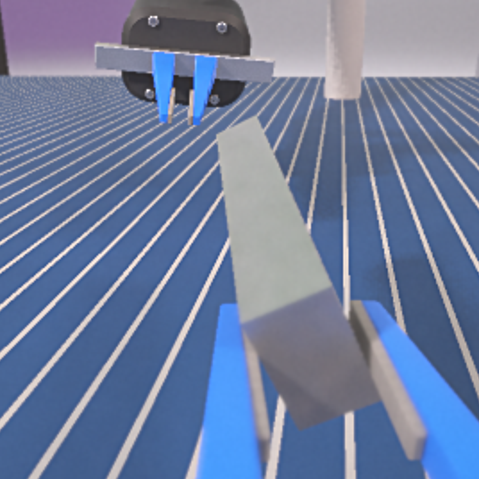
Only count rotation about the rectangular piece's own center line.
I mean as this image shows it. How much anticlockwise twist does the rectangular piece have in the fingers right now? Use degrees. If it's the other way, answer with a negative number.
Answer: 25
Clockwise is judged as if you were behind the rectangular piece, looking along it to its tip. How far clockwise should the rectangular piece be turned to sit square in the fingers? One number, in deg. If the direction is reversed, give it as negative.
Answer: 25
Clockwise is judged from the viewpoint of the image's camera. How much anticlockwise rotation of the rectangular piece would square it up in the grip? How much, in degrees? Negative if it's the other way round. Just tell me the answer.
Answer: -25
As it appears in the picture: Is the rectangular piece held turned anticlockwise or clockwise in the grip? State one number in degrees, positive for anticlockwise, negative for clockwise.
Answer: 25
